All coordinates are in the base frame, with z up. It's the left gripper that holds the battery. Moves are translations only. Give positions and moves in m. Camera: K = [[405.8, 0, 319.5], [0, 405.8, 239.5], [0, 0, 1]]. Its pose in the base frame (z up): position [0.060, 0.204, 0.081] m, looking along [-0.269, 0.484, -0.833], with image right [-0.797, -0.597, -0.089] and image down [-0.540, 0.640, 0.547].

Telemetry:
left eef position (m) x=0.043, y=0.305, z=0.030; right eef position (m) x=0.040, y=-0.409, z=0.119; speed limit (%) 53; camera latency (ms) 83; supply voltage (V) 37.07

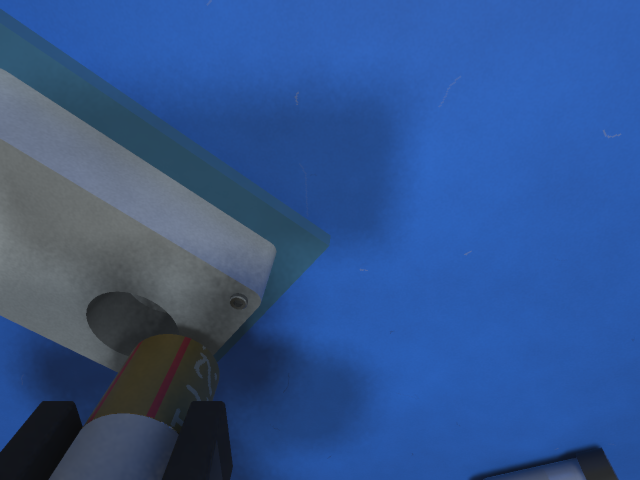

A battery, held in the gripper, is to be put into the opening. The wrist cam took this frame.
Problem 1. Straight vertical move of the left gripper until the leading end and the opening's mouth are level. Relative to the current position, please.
x=0.000, y=0.000, z=-0.009
